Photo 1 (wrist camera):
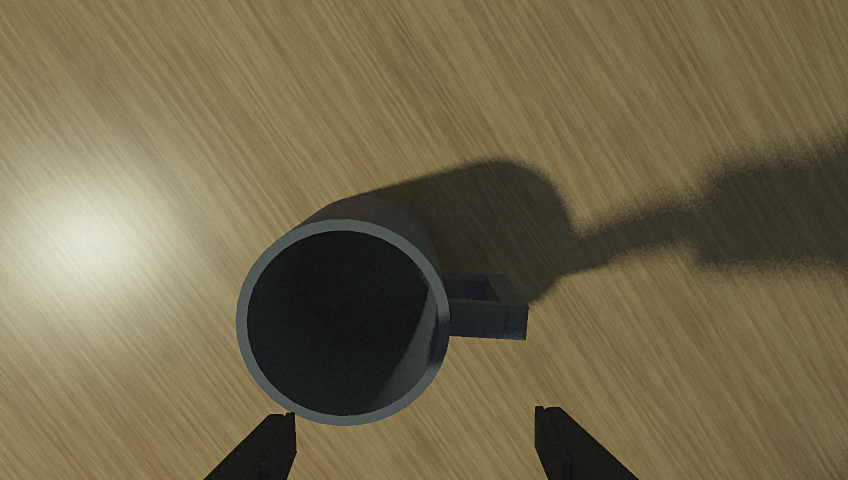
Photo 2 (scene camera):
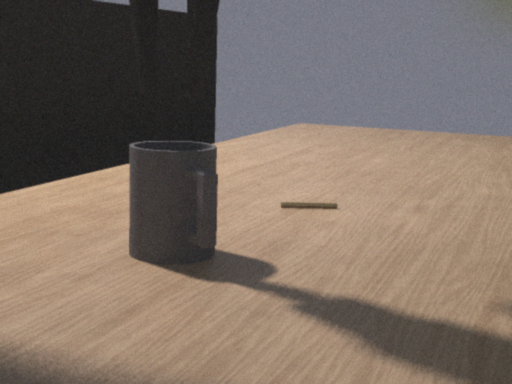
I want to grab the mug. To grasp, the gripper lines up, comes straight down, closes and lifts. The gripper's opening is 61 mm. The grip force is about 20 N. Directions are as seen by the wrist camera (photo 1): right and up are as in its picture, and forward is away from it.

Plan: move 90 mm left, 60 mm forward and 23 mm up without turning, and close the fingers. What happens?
A finger hits the mug on the way in.

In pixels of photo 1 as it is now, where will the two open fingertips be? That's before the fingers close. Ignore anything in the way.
(78, 312) and (251, 308)
